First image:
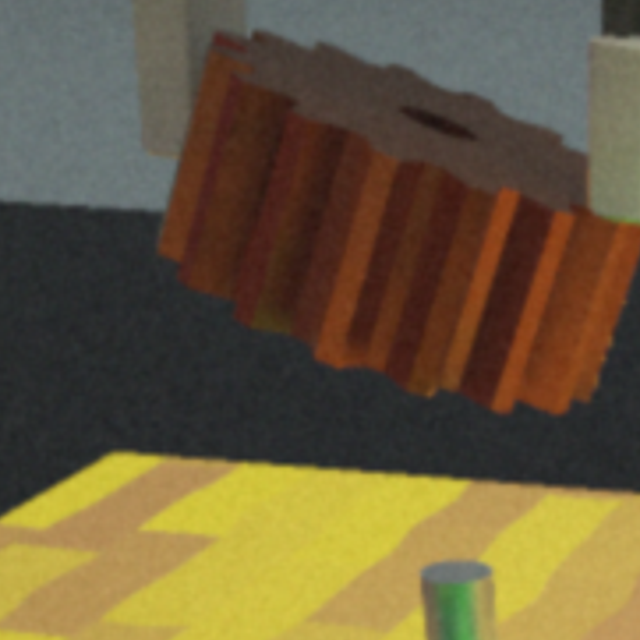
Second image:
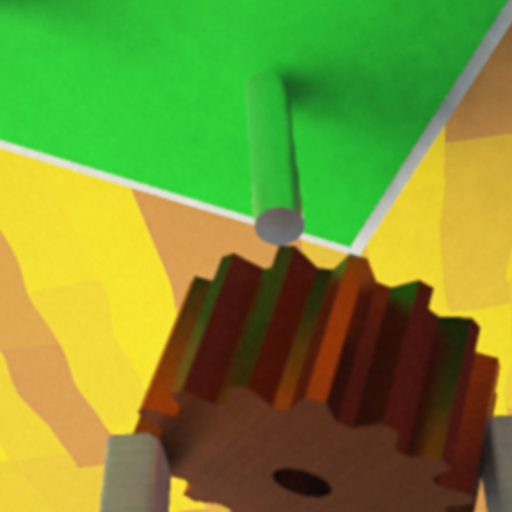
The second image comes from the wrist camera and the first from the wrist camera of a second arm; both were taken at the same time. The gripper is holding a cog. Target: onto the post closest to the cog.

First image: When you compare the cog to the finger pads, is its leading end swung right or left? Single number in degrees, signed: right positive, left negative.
-17
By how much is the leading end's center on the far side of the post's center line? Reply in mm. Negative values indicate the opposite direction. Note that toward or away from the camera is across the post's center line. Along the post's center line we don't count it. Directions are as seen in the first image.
3.9
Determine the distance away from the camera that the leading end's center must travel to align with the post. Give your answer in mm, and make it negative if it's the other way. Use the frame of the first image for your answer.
-3.9
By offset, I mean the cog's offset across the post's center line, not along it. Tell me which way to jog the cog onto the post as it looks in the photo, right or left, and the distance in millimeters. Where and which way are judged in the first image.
Right, 6.1 millimeters
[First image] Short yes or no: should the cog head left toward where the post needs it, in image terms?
No
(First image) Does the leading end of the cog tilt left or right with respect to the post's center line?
Left
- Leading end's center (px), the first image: (381, 315)
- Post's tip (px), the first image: (456, 571)
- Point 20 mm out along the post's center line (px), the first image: (443, 400)
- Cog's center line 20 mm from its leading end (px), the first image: (433, 140)
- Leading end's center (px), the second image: (339, 355)
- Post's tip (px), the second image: (279, 226)
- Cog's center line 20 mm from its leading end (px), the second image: (305, 471)
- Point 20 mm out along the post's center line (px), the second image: (287, 314)
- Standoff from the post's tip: 28.8 mm
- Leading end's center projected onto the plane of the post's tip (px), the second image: (322, 225)
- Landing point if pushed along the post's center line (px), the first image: (402, 562)
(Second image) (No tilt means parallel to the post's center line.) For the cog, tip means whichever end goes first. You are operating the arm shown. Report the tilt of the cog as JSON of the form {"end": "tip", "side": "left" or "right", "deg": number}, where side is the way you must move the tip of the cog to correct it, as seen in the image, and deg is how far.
{"end": "tip", "side": "left", "deg": 20}
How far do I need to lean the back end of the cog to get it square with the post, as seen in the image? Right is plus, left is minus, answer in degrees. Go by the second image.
20°
